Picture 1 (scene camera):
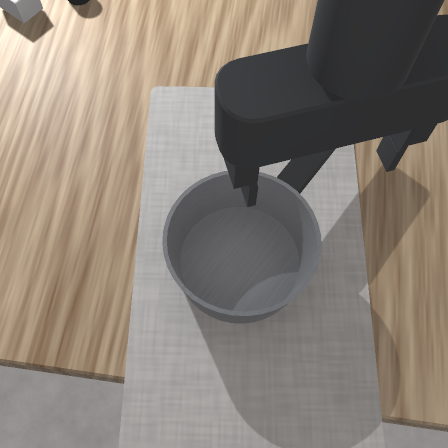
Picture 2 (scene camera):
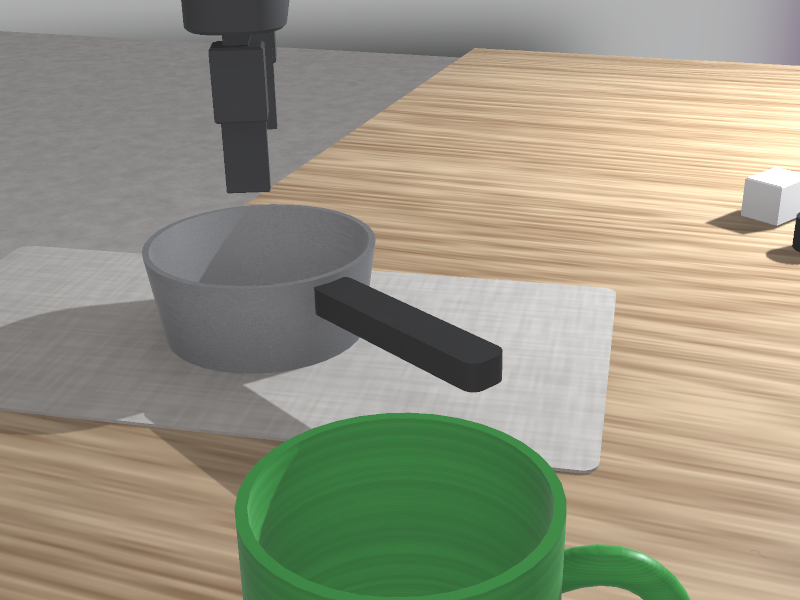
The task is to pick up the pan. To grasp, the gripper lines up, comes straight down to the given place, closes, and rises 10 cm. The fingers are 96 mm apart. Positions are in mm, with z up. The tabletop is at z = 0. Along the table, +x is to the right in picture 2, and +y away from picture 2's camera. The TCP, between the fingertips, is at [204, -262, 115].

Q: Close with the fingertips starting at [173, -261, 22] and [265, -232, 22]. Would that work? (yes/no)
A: no
